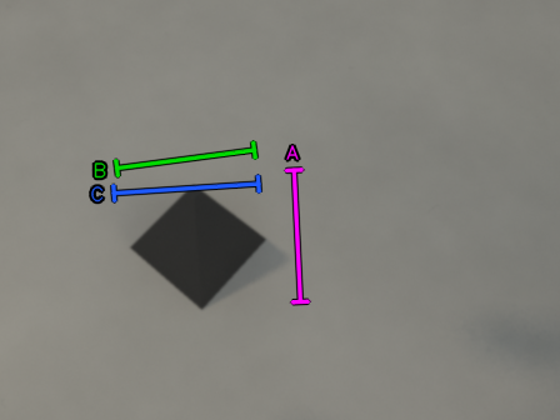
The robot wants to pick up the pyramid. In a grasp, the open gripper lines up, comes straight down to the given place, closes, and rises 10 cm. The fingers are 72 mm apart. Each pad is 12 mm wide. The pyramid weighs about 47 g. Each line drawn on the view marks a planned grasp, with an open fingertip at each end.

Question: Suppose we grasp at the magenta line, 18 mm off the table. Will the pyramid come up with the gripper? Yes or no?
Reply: No
